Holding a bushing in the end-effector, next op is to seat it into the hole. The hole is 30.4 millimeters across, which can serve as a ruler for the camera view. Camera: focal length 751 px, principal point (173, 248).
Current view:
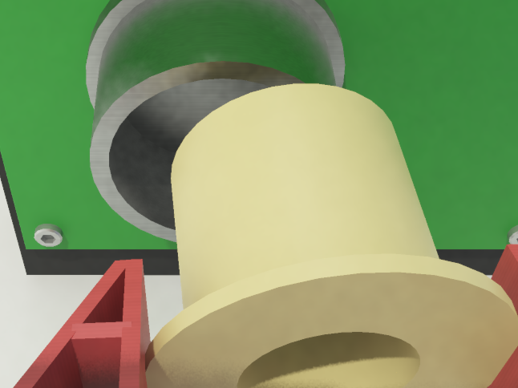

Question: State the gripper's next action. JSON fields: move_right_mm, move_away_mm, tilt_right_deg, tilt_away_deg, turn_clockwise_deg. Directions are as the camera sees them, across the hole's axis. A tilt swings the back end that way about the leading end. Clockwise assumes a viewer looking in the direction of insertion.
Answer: {"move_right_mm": -8.8, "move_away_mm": 2.3, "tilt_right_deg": -4, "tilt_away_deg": -3, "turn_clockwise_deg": 0}
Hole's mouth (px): (217, 165)
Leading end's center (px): (283, 170)
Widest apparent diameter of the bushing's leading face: 229 px
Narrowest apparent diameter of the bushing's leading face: 149 px
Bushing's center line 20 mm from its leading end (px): (310, 297)
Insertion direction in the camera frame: [0.01, -0.78, 0.63]
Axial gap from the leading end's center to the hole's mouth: 4.2 mm
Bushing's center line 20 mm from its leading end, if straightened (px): (297, 293)
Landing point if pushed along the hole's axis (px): (280, 148)
